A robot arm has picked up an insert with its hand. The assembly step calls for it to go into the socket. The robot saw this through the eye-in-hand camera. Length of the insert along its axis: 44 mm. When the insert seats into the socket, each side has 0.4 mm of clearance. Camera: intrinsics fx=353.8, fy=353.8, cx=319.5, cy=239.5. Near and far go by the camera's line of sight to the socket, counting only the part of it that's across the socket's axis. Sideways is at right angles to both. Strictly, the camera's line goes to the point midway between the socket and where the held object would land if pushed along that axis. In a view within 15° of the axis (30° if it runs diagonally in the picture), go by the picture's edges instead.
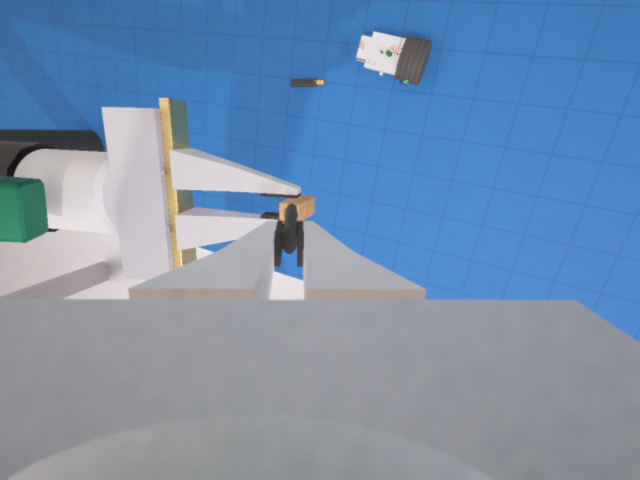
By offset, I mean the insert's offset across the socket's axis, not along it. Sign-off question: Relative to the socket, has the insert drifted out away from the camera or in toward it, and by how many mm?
In toward the camera, 13.8 mm
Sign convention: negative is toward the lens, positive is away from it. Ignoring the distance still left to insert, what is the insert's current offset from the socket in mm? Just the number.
-13.8
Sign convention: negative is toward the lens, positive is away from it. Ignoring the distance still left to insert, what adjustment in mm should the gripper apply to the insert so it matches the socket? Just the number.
13.8
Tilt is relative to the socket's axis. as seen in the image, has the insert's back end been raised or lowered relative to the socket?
it's been lowered.
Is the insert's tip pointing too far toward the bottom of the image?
No
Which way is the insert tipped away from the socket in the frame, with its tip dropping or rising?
rising
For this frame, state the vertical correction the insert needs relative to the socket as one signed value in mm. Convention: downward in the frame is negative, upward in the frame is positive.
-1.2 mm
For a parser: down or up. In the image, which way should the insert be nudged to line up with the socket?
down
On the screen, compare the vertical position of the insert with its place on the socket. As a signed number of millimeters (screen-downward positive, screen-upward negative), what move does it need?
+1.2 mm
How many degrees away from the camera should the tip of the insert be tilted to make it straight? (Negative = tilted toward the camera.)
-16.1°
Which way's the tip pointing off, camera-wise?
Away from the camera.
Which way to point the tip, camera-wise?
Toward the camera.
